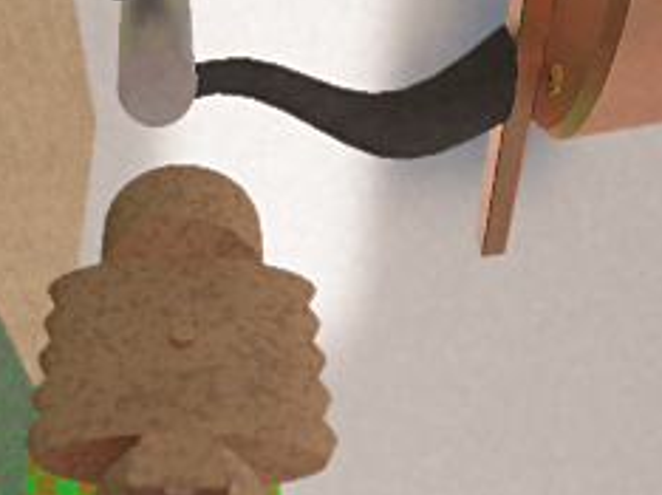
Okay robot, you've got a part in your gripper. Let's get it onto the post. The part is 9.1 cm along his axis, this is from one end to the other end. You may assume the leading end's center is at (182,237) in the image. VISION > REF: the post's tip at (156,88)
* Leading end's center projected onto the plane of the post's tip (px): (177,97)
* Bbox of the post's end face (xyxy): [116, 45, 196, 127]
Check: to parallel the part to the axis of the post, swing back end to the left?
No
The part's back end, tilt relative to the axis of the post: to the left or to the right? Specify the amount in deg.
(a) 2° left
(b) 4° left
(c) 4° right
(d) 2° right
a
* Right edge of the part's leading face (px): (261,236)
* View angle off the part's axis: 36°
